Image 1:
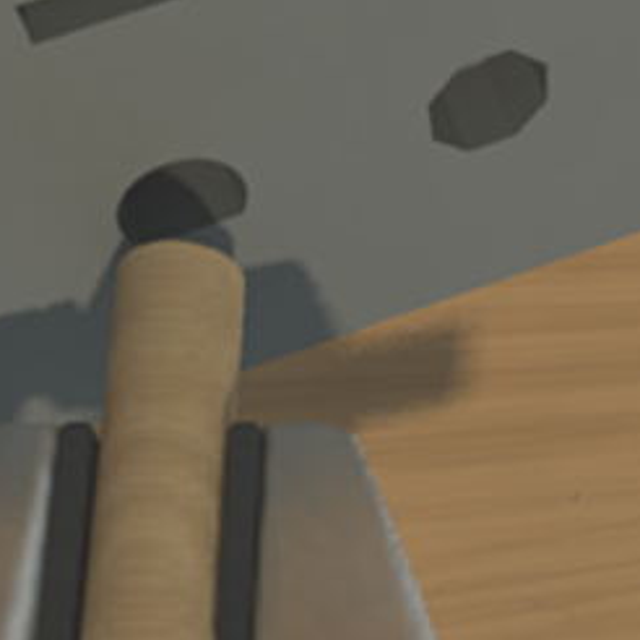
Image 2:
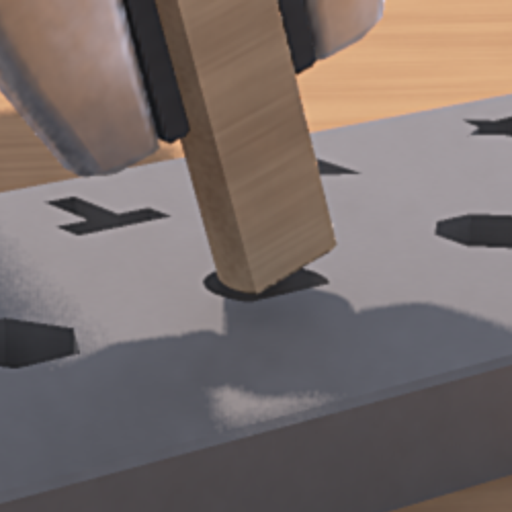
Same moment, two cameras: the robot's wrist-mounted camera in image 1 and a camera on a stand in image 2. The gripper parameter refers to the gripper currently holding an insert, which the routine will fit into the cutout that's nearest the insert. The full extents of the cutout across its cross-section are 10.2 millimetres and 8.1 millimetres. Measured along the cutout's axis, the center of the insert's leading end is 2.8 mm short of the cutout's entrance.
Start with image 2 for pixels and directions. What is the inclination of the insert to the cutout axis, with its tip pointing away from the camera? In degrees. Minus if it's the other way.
14
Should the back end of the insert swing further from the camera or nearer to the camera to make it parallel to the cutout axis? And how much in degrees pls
14° further
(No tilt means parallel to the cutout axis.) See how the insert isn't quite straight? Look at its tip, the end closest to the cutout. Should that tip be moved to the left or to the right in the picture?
Left
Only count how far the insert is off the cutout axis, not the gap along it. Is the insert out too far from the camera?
No
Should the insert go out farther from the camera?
Yes
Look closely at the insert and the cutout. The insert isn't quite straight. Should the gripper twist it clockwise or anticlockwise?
anticlockwise
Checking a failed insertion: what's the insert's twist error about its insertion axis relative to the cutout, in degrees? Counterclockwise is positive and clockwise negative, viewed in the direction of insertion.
-5°
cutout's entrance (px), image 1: (182, 207)
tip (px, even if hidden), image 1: (182, 271)
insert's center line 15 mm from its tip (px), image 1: (168, 446)
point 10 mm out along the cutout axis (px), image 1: (218, 311)
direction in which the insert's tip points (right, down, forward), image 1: [0.00, -0.92, 0.39]
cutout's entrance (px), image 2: (266, 283)
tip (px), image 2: (278, 264)
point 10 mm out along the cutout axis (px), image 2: (269, 161)
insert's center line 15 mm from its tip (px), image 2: (234, 97)
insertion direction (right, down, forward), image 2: [-0.01, 0.92, 0.38]
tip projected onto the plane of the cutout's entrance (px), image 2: (277, 298)
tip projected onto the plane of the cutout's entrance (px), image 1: (172, 242)
